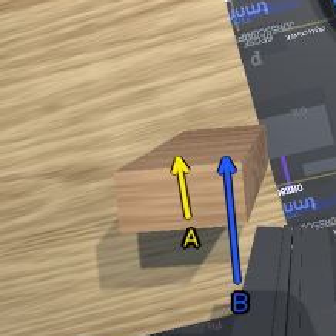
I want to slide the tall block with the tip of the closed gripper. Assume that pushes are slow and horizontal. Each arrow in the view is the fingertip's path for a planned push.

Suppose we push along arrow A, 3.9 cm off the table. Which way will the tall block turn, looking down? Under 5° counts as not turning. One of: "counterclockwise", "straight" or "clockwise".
clockwise
